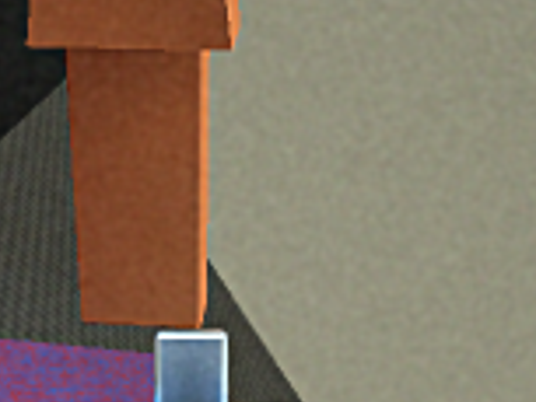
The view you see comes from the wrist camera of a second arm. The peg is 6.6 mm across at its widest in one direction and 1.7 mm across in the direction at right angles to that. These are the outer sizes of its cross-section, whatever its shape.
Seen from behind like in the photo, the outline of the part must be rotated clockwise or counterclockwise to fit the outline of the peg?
counterclockwise

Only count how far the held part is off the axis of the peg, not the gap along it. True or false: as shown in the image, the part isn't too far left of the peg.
False

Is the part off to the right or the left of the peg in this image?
The left

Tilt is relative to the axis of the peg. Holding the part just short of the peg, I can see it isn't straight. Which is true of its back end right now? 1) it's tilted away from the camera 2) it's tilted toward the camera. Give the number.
2

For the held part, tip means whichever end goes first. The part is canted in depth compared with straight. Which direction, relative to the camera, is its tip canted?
Away from the camera

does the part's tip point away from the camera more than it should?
yes

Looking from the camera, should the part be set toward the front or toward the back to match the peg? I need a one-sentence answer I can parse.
It should be set toward the front.

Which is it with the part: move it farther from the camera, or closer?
Move it closer to the camera, 3.4 mm.
